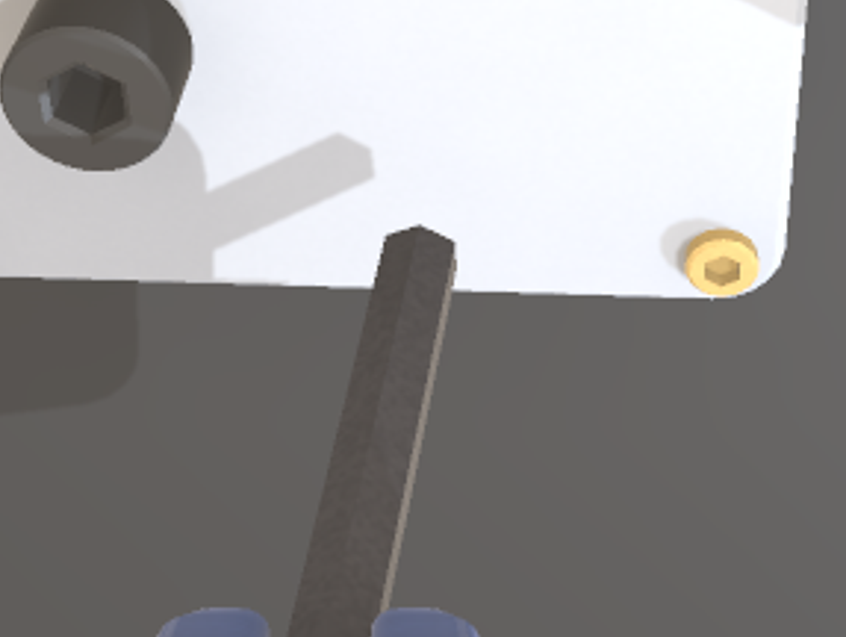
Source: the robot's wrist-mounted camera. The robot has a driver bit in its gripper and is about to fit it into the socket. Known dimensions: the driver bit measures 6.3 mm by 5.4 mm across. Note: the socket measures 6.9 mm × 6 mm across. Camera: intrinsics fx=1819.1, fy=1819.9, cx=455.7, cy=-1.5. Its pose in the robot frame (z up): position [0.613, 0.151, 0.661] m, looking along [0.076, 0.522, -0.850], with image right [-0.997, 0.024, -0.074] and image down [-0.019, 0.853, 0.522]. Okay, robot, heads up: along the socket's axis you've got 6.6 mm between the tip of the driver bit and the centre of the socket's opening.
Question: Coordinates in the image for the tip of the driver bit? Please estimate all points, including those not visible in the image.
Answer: (421, 248)
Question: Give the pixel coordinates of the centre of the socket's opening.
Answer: (84, 103)
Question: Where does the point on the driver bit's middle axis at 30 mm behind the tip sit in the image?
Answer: (344, 594)
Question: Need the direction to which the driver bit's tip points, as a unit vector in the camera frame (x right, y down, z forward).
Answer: [0.15, -0.64, 0.75]
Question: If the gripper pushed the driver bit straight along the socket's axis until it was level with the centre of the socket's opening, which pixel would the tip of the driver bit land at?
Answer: (429, 196)
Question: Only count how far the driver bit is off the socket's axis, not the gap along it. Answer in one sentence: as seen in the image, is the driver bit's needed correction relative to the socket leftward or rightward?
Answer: Its needed correction is leftward.
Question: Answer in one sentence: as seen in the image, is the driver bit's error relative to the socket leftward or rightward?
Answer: Its error is rightward.
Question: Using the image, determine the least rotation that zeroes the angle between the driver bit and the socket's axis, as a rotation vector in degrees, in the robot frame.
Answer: [9, -5, 0]
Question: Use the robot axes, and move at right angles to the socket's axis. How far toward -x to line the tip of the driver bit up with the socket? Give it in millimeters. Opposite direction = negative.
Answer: -27
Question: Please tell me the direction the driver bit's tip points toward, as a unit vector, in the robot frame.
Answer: [-0.08, -0.15, -0.99]
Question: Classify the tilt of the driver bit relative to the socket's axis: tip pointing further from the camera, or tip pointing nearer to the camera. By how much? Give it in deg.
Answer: Nearer, 9.7°
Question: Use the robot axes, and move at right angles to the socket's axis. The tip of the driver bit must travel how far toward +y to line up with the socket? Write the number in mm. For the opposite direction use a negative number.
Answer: -8
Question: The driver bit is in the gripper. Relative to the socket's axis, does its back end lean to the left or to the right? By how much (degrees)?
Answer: Left, 2.0°
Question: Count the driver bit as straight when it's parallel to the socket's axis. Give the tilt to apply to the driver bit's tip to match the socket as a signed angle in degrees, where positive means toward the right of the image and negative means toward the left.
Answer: -2.0°
